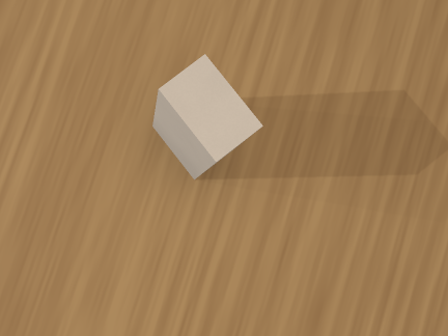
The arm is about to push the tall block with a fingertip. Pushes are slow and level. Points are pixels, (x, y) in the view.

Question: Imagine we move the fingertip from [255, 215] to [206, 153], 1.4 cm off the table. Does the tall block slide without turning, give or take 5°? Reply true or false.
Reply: true
